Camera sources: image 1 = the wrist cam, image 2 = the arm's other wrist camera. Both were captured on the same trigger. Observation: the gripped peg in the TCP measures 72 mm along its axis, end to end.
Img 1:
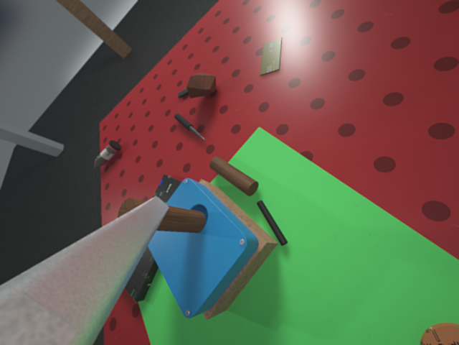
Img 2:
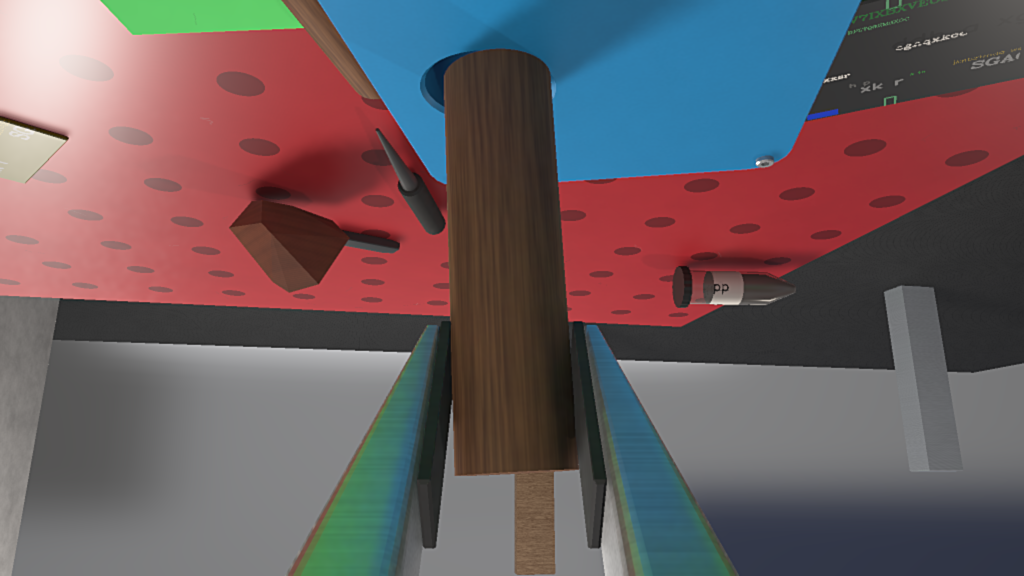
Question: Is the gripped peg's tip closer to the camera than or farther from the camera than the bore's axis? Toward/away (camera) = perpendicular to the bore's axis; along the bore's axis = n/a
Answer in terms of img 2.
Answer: Closer

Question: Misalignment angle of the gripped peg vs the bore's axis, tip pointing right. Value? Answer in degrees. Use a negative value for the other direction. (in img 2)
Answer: -3
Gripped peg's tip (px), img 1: (197, 222)
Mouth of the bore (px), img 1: (197, 217)
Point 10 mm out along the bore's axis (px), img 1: (190, 215)
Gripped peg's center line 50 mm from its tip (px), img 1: (154, 216)
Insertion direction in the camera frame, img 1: [0.50, 0.33, 0.80]
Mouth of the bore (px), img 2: (488, 89)
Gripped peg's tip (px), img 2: (497, 80)
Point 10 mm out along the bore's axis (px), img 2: (487, 136)
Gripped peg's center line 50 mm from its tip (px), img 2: (510, 337)
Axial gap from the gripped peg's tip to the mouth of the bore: 0.7 mm
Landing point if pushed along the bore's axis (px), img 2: (497, 77)
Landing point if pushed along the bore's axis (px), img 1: (197, 222)

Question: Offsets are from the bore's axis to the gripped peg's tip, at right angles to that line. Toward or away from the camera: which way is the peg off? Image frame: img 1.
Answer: Toward the camera

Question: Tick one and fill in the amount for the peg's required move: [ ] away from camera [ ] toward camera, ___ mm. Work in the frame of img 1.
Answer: Away from camera, 2.3 mm
